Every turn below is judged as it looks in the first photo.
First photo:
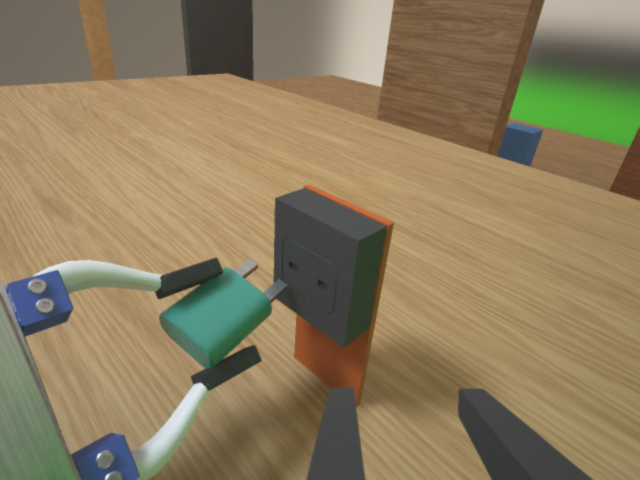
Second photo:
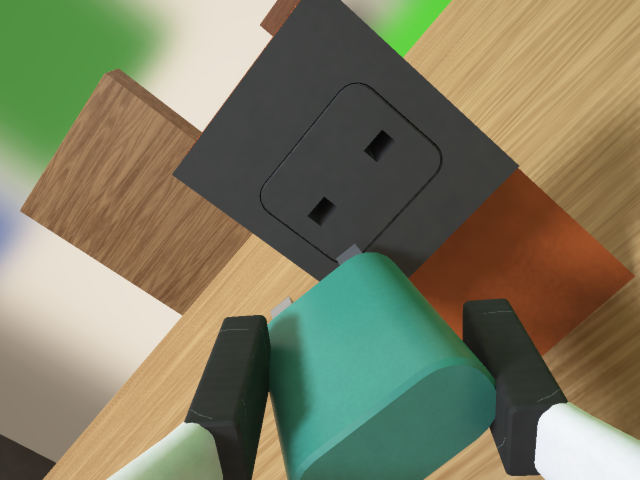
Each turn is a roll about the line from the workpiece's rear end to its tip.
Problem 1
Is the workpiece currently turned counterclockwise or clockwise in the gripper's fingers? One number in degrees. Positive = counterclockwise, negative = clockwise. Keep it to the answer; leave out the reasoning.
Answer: +31
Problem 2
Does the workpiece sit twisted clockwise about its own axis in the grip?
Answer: No
